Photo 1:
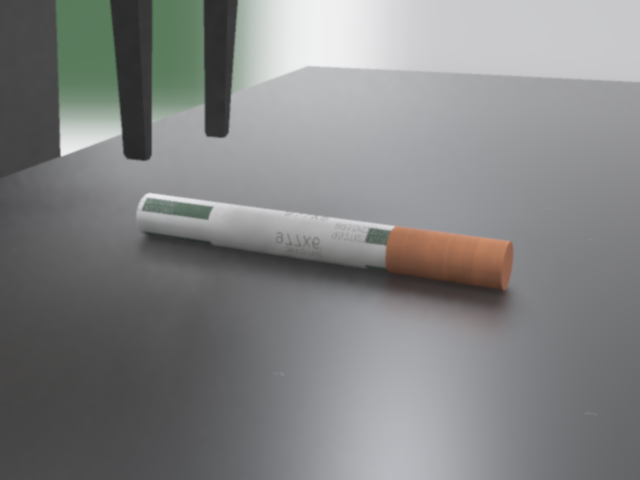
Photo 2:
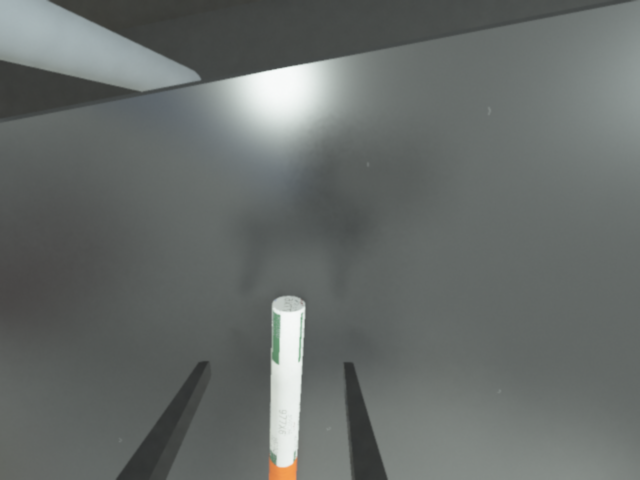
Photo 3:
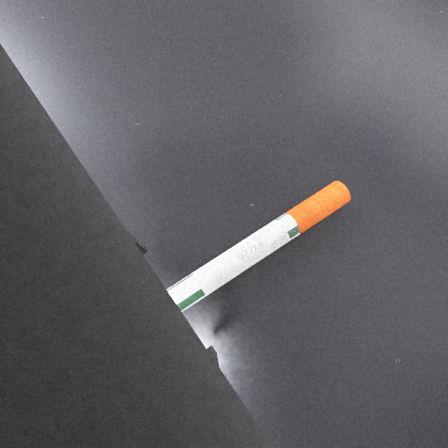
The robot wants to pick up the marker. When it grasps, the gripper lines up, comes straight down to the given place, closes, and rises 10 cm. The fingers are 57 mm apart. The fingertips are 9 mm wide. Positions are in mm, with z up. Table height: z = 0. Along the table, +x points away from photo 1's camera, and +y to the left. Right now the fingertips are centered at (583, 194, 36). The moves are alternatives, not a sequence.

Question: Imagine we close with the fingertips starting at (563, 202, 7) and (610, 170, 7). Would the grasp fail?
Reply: No

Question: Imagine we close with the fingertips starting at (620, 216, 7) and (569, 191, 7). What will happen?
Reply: It slips out as the fingers close.

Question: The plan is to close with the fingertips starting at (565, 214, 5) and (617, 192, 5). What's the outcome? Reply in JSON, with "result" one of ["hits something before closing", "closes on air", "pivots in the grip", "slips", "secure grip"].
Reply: {"result": "secure grip"}

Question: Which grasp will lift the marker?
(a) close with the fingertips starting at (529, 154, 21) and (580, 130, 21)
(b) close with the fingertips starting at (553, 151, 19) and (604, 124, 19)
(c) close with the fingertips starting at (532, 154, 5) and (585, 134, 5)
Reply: (c)

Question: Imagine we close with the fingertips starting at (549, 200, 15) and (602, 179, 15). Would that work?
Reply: No

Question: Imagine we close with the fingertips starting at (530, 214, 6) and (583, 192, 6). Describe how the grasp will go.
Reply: A finger hits the marker on the way in.

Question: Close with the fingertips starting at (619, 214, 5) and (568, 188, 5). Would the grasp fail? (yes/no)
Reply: yes

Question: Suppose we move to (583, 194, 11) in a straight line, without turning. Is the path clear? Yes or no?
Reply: Yes
